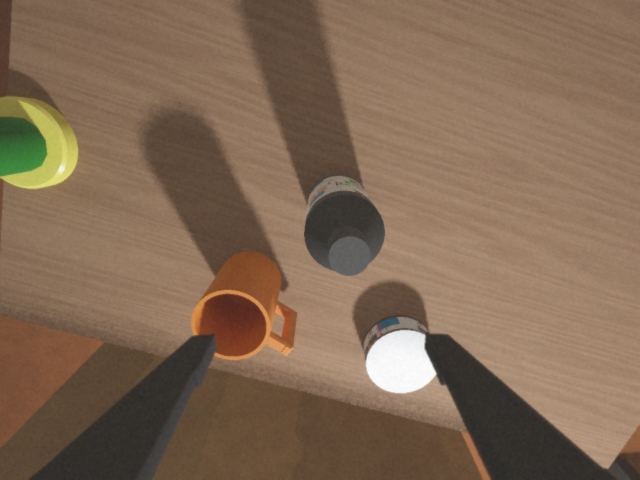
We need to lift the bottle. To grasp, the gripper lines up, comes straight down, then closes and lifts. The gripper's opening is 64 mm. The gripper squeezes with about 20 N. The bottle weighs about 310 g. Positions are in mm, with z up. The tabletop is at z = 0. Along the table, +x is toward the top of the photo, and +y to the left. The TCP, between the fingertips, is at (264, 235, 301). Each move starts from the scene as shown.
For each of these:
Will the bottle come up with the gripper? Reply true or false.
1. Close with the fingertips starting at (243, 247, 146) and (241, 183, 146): true
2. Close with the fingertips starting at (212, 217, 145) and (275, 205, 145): true
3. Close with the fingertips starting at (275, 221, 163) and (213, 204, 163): true
